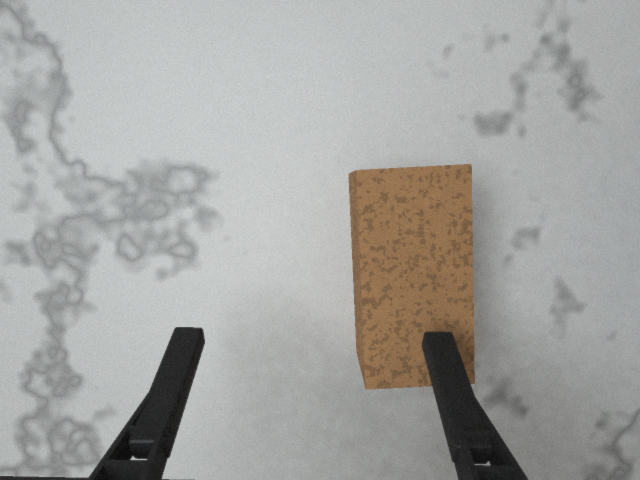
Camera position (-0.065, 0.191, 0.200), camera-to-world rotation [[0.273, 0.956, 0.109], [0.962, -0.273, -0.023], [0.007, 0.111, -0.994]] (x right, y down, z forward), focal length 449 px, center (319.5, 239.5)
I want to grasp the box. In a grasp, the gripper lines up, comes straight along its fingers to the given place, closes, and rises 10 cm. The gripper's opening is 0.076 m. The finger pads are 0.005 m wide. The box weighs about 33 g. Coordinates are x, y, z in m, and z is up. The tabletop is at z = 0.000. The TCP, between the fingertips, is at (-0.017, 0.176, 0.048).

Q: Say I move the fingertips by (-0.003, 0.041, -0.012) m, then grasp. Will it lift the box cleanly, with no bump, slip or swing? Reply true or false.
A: true

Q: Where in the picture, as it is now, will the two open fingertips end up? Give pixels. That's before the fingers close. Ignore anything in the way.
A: (316, 288) and (519, 292)

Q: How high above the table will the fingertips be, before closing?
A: 0.036 m

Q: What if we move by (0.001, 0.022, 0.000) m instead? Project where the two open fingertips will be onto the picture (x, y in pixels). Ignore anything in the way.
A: (265, 322) and (483, 326)
